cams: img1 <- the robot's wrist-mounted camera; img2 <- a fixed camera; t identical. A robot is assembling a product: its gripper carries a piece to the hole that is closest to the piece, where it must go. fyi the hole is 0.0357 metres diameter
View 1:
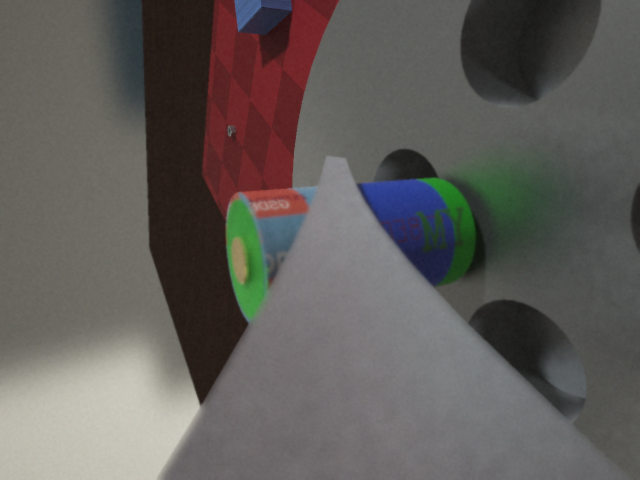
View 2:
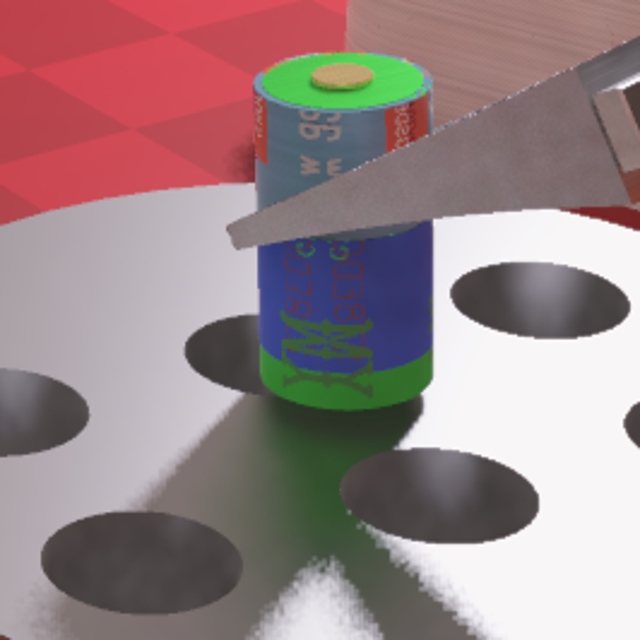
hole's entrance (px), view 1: [404, 201]
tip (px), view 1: [434, 231]
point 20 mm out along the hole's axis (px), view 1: [356, 208]
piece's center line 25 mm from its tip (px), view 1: [366, 241]
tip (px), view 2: [346, 374]
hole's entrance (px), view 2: [275, 354]
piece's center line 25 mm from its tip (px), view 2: [345, 256]
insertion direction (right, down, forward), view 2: [0.04, 0.92, 0.40]
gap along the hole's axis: 2.8 mm
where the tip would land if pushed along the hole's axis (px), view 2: [346, 387]
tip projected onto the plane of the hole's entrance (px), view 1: [441, 230]
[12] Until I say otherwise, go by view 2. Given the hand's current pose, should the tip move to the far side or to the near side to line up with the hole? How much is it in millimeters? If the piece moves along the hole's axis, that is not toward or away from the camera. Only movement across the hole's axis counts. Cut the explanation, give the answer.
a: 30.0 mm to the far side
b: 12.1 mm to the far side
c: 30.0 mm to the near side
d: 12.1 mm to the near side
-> b
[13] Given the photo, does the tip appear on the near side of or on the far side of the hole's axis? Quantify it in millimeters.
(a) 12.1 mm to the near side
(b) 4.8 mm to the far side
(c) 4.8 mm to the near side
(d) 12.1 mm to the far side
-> a
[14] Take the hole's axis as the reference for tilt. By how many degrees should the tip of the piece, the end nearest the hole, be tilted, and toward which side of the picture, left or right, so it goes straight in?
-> 3° to the left
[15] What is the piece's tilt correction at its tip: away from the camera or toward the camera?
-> The tip needs 2° away from the camera.
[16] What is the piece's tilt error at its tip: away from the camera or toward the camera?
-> The tip is off by 2° toward the camera.
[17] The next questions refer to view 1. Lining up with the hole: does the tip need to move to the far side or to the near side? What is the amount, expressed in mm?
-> 14.6 mm to the far side
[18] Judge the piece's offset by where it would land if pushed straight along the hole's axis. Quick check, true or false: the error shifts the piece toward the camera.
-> True
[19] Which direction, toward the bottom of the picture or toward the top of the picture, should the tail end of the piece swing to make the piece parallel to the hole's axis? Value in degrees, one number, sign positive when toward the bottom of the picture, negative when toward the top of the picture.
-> 2
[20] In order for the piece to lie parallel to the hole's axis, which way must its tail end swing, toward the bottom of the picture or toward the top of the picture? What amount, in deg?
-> 2° down
